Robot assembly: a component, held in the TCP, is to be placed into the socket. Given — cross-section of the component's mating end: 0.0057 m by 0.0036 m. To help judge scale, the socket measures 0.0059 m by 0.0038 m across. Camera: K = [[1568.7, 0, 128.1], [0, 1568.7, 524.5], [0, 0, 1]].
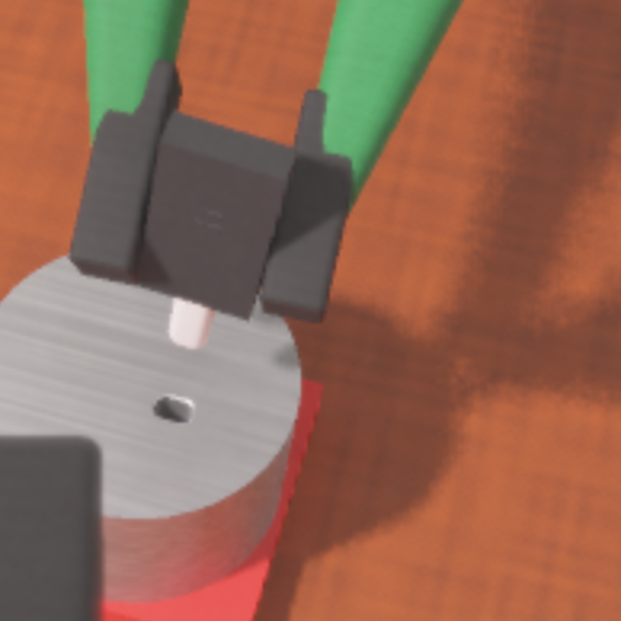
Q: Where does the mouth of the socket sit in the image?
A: [173, 408]

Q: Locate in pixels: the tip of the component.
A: [187, 338]

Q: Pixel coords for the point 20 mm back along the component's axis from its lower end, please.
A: [207, 244]

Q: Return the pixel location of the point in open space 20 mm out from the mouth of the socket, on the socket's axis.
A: [179, 331]

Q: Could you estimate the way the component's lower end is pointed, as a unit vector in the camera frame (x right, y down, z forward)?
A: [-0.10, 0.50, 0.86]

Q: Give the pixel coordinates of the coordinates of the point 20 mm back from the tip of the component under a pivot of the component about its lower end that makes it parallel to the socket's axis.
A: [194, 248]

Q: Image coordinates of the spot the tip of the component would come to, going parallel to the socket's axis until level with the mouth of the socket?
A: [182, 405]

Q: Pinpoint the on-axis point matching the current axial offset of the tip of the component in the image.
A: [178, 342]

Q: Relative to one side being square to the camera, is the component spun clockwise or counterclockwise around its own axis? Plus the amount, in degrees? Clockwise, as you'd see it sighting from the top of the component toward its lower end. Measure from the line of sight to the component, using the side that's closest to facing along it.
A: 7 deg clockwise

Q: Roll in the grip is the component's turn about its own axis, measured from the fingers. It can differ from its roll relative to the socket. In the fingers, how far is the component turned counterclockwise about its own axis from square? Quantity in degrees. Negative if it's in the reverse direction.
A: -4

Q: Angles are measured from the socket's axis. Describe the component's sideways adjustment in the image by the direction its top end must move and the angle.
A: Left, 5°

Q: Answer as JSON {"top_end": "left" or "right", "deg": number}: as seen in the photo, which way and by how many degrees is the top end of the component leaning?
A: {"top_end": "right", "deg": 5}

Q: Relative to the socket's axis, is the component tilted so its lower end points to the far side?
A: no

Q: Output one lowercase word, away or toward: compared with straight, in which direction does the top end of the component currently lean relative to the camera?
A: away
